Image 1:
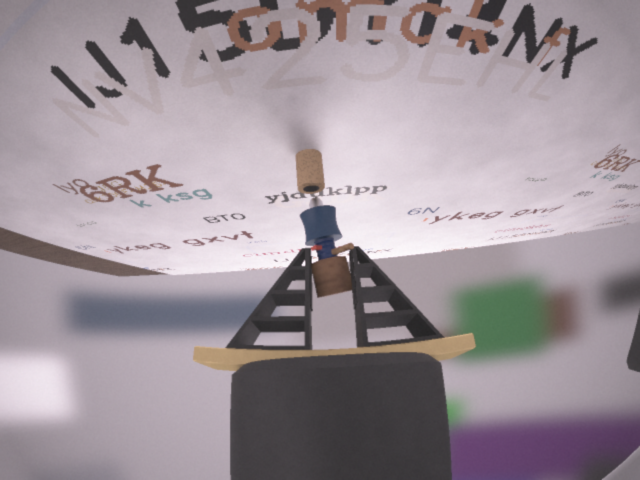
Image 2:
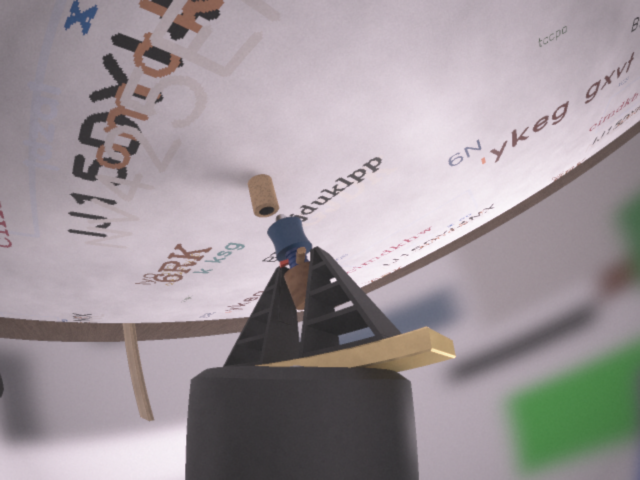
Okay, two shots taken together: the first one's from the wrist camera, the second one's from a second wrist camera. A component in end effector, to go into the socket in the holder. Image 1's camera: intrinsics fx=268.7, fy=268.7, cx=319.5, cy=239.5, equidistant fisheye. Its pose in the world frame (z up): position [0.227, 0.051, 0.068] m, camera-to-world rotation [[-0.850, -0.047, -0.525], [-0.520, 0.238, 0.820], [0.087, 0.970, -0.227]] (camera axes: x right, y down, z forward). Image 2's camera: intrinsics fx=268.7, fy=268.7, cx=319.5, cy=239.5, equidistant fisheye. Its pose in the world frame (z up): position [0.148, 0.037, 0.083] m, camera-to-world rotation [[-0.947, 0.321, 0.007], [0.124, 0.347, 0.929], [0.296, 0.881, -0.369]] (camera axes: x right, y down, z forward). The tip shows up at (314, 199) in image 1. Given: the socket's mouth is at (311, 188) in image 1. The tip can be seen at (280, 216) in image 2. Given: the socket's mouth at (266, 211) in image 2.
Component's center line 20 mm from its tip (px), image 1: (323, 239)
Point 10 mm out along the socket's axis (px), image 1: (313, 209)
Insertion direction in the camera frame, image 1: [-0.09, -0.97, 0.23]
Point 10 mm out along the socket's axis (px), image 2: (271, 229)
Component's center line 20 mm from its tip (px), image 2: (294, 251)
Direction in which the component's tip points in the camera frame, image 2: [-0.38, -0.82, 0.43]
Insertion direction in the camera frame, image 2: [-0.30, -0.88, 0.37]
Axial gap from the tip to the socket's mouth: 0.0023 m
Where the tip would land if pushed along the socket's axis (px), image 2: (279, 212)
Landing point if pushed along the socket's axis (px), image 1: (314, 194)
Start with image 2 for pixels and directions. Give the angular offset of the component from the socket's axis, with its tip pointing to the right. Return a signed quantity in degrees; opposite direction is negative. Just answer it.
-5
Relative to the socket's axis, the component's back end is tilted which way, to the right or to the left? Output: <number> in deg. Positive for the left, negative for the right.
-5
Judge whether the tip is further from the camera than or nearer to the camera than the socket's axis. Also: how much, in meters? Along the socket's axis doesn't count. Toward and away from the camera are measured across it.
0.0045 m further
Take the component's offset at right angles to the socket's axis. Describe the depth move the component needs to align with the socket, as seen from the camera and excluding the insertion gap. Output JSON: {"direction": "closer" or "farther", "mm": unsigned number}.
{"direction": "closer", "mm": 4.5}
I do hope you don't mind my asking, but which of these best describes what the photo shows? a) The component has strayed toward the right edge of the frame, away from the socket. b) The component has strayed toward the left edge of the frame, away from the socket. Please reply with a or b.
a
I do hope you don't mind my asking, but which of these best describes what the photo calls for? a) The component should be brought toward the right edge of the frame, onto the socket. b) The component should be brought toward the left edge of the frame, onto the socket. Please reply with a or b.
b
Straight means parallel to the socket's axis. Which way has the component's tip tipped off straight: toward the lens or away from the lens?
Away from the lens, by 5°.
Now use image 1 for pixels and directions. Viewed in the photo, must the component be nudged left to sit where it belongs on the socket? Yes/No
Yes
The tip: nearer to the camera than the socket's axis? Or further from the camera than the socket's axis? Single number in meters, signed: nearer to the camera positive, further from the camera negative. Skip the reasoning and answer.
-0.0071
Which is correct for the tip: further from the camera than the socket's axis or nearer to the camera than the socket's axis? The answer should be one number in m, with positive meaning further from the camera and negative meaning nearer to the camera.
0.0071
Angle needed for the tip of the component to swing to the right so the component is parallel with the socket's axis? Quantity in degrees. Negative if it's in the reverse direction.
7
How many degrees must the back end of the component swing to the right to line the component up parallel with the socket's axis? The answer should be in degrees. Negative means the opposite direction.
-7
